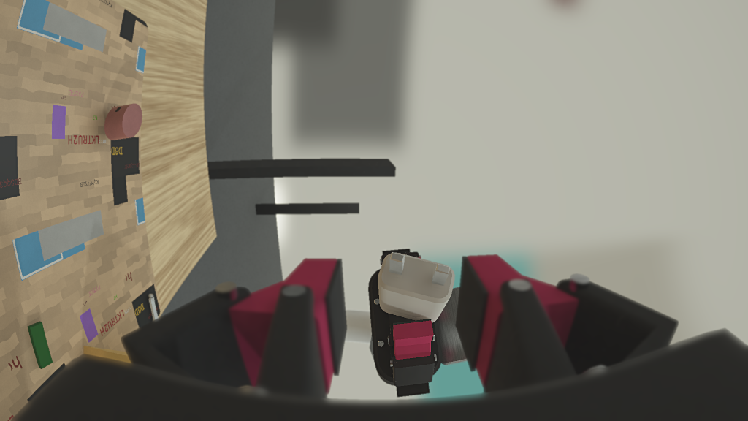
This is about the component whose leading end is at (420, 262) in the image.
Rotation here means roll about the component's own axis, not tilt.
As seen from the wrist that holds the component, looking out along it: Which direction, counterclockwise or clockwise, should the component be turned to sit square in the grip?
Clockwise

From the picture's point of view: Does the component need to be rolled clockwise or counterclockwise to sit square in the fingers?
Counterclockwise
